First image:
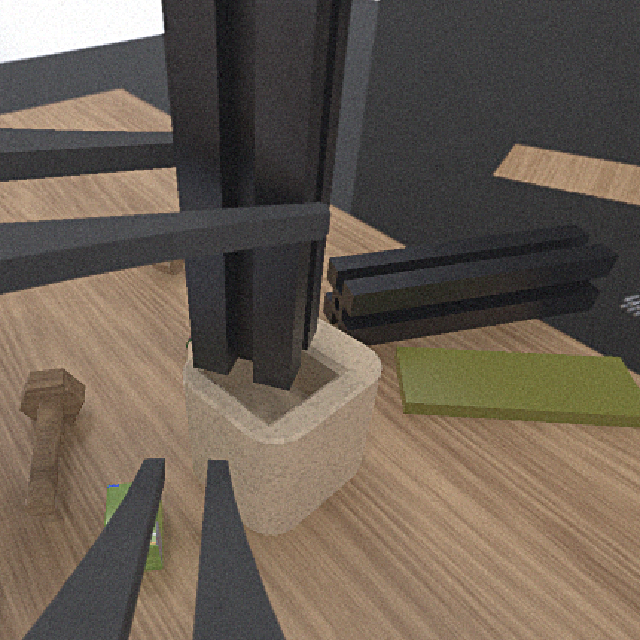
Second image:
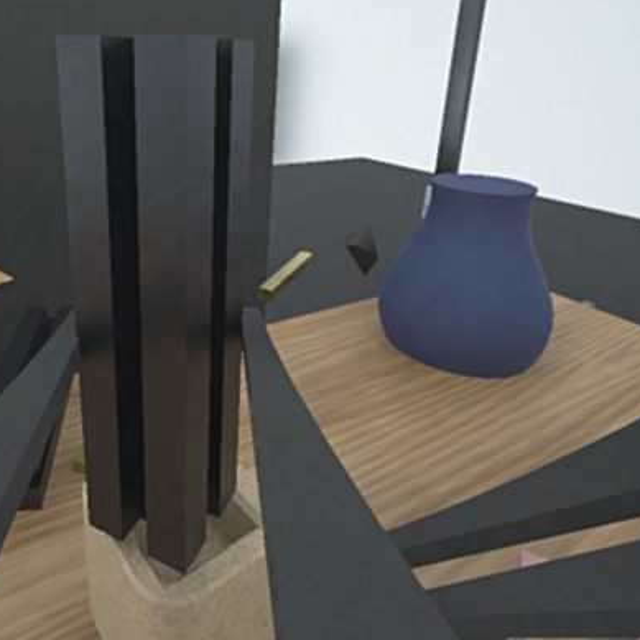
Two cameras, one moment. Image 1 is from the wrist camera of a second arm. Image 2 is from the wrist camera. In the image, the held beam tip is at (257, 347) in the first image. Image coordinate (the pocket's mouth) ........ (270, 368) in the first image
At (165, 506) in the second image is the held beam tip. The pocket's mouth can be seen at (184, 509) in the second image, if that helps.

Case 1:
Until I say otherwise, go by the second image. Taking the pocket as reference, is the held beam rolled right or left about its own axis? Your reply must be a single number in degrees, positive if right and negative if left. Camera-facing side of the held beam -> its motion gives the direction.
27
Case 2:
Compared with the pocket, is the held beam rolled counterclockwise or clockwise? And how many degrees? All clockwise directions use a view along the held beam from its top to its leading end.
27° counterclockwise
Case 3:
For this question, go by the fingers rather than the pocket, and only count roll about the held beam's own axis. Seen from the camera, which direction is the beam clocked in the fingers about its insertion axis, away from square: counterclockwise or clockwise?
clockwise
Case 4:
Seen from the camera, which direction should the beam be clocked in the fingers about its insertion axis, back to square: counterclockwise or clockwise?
counterclockwise
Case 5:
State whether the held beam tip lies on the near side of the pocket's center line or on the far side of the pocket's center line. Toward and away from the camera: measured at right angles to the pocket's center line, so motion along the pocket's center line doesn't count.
Near side
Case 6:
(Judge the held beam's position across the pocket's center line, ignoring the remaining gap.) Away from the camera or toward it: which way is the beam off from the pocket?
toward
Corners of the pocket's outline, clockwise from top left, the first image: (201, 366), (270, 325), (340, 369), (269, 419)
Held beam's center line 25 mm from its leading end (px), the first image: (258, 280)
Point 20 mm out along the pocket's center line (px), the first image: (272, 316)
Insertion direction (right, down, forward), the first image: [0.03, 0.73, 0.68]
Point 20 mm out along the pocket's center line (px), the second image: (185, 452)
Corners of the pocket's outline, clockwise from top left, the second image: (113, 498), (198, 456), (259, 521), (167, 579)
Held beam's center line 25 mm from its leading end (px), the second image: (164, 432)
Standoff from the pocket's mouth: 4.3 mm
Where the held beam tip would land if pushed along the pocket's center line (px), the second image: (165, 519)
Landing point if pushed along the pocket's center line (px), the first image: (257, 357)
